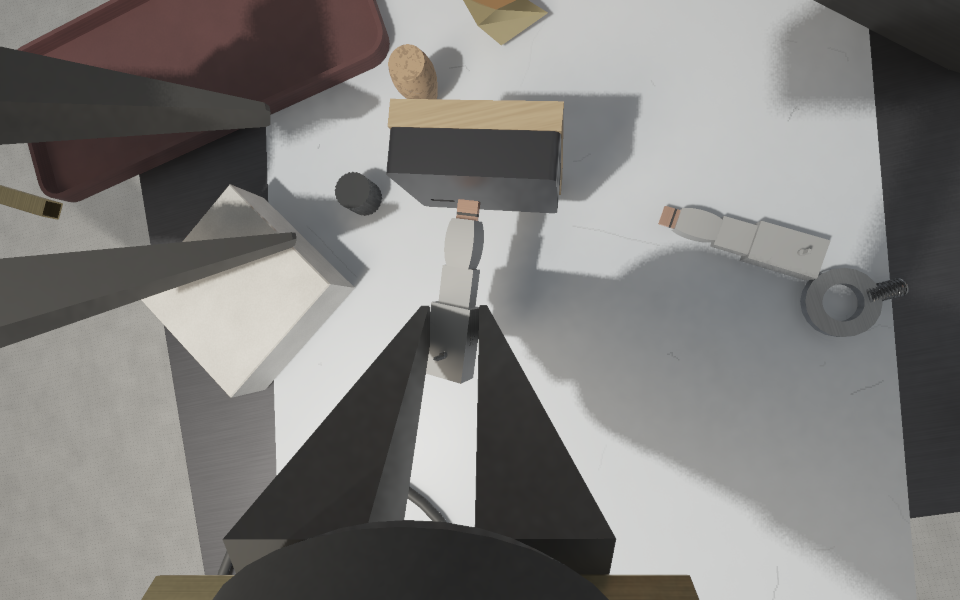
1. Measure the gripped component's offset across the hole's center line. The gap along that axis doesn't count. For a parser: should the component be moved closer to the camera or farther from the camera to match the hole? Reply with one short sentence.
It should be moved farther from the camera.

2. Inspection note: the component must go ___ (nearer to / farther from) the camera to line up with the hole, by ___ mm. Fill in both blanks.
Farther from, 18.6 mm

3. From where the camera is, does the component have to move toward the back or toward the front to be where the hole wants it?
back

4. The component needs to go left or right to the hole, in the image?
Left

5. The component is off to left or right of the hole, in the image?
Right

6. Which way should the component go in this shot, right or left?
It should go left.

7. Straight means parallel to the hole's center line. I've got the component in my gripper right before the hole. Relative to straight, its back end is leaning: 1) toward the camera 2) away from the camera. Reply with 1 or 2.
2
